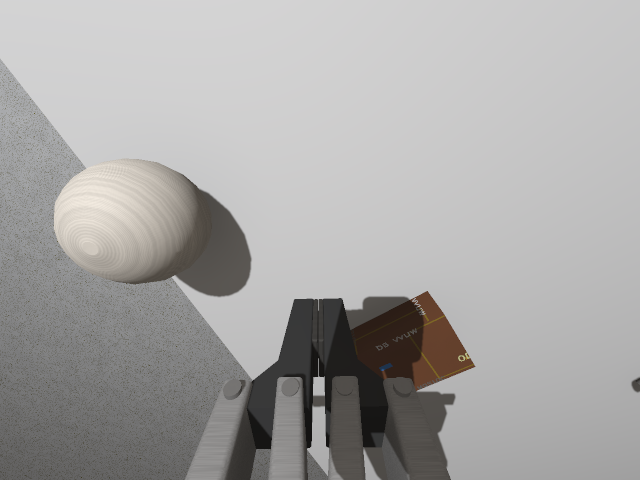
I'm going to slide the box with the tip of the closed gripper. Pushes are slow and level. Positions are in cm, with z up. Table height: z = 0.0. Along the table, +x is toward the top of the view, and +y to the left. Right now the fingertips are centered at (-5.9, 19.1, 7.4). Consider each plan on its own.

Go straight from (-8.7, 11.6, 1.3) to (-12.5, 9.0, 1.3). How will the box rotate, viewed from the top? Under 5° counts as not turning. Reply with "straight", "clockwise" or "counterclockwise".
clockwise

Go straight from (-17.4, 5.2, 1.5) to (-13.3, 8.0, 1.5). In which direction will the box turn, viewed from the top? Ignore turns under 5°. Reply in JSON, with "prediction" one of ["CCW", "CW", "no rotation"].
{"prediction": "CCW"}

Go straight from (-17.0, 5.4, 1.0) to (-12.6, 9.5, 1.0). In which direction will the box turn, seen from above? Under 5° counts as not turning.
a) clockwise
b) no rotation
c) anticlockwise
c

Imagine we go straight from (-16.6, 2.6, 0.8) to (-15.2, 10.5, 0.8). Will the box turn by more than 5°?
Yes

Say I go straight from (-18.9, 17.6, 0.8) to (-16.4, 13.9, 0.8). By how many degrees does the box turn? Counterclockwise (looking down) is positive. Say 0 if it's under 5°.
0
